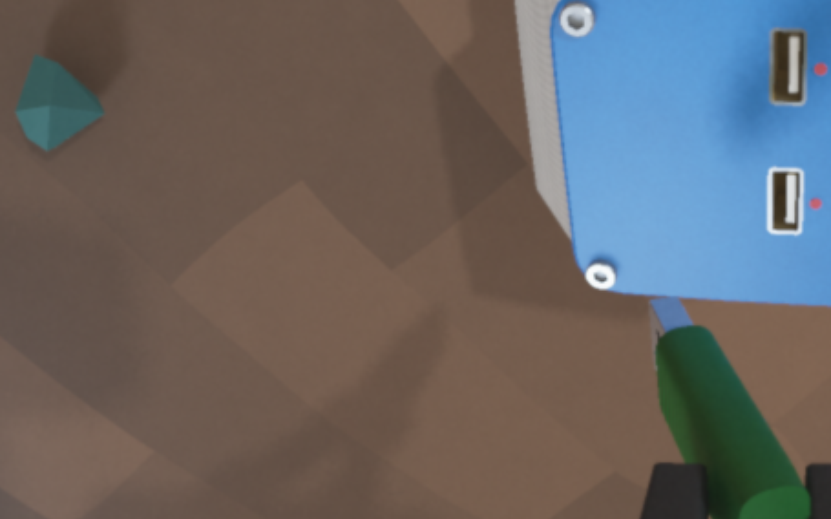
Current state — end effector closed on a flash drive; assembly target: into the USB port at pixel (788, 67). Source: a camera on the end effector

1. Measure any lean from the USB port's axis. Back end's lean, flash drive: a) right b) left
a
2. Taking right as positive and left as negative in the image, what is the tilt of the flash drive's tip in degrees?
-22°
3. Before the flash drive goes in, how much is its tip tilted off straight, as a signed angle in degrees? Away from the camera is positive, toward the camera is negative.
+15°
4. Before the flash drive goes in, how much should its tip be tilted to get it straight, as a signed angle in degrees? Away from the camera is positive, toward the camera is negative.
-15°
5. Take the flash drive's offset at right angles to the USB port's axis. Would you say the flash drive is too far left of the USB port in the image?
Yes
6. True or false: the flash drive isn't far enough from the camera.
False
